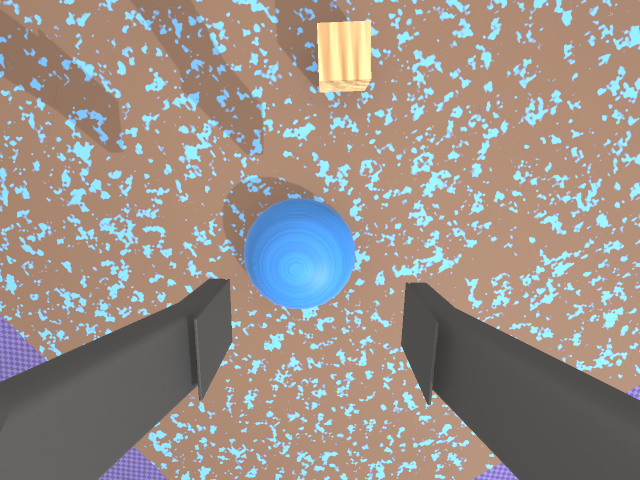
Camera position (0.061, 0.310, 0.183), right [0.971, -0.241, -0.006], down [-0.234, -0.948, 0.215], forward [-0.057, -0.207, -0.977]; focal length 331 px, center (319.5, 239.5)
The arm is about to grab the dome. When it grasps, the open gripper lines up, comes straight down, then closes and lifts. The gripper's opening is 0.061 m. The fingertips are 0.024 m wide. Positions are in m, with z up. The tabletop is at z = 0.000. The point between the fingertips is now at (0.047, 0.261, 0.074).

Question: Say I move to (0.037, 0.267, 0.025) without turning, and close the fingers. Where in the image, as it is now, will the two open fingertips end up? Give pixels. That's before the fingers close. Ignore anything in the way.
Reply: (234, 264) and (356, 266)

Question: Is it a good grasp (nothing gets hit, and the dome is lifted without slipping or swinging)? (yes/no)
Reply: no

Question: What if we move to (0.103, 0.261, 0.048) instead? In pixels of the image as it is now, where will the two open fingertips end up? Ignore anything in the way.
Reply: (373, 255) and (517, 257)

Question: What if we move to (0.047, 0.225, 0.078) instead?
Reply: (257, 403) and (424, 406)

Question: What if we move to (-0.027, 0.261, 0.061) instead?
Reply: (65, 337) and (215, 340)

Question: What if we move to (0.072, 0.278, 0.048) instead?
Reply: (291, 236) and (437, 239)
